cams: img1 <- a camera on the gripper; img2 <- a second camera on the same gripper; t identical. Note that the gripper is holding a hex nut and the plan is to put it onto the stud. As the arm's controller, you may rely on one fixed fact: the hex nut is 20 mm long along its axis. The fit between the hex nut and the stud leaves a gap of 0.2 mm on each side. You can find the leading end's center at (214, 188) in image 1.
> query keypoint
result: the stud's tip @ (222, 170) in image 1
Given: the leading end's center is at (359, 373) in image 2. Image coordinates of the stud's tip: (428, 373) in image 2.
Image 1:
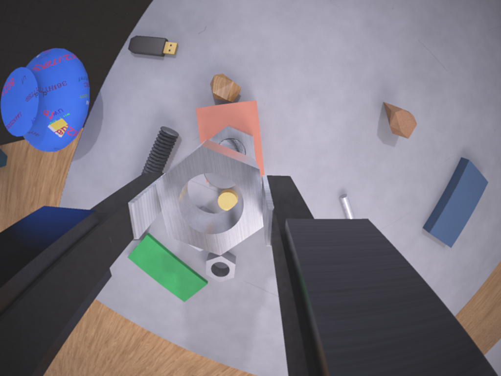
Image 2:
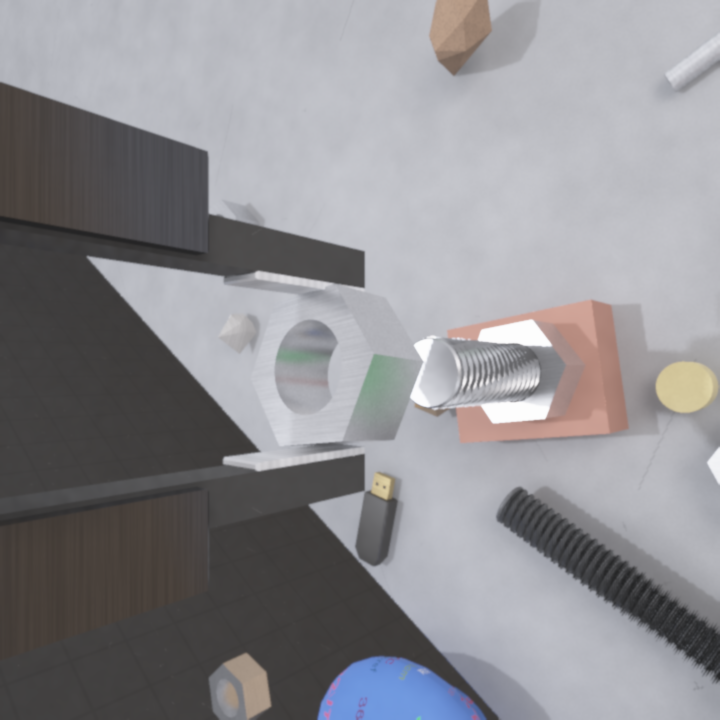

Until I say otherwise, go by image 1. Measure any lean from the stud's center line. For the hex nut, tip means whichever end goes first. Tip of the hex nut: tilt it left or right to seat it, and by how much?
Right by 4.4°
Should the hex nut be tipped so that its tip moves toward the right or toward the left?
Its tip should move toward the right.
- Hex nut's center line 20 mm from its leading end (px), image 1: (211, 204)
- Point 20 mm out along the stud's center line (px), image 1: (218, 179)
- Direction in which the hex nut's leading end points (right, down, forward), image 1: [-0.06, -0.30, 0.95]
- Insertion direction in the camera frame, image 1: [0.02, -0.30, 0.95]
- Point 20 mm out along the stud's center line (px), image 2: (391, 373)
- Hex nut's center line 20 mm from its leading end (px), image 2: (307, 367)
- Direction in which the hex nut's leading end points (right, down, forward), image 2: [0.65, 0.08, 0.76]
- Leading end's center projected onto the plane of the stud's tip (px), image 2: (429, 372)
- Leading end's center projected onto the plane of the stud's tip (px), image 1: (222, 170)
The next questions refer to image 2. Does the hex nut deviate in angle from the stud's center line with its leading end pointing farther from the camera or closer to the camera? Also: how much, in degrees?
Closer, 0.2°
